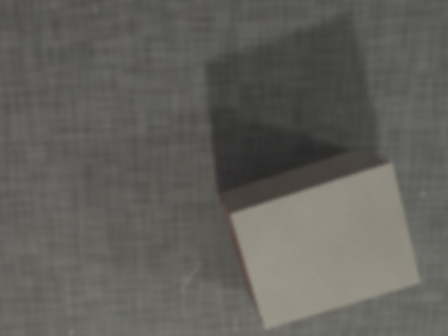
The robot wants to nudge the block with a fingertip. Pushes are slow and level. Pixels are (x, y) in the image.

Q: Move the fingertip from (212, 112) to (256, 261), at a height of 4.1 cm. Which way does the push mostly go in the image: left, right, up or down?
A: down

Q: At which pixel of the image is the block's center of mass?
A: (311, 235)

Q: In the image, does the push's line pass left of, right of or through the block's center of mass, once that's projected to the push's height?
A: Left of it

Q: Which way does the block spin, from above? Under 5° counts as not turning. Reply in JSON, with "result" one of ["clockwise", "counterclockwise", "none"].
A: {"result": "counterclockwise"}
